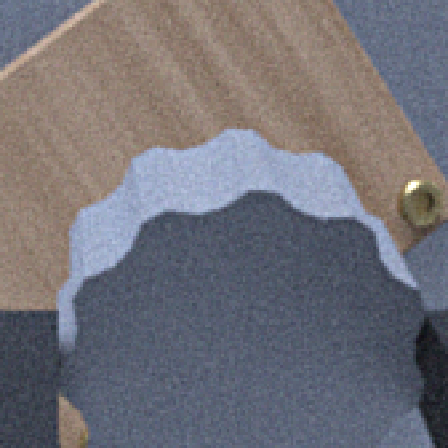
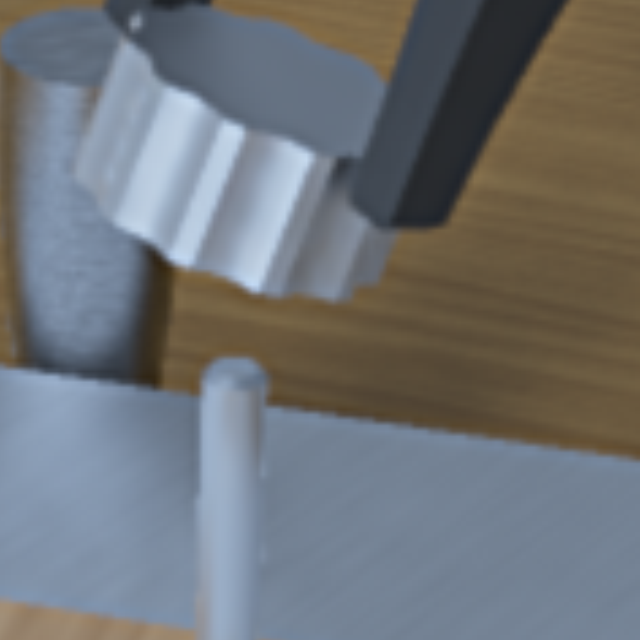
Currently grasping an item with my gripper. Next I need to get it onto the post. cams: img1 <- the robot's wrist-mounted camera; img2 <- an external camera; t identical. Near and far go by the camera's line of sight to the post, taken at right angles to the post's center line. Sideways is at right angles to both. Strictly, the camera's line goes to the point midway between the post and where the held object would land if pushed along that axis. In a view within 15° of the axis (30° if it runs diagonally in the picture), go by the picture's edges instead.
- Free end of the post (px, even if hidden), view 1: (191, 295)
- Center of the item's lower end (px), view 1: (223, 290)
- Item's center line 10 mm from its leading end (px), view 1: (235, 337)
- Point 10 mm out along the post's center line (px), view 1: (216, 310)
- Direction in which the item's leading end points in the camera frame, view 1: [0.00, -0.46, 0.89]
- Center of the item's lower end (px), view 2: (225, 217)
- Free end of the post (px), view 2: (235, 367)
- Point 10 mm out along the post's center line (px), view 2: (238, 279)
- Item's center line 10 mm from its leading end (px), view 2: (261, 130)
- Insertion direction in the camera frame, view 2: [0.01, 0.92, 0.40]
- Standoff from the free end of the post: 18.6 mm
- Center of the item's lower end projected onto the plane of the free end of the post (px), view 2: (221, 384)
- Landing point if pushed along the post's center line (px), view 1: (175, 264)

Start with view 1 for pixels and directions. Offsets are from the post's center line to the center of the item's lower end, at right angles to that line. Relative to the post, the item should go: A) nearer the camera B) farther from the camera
B

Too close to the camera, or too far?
Too close.

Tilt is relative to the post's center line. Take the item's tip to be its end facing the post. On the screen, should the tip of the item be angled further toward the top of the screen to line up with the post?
No
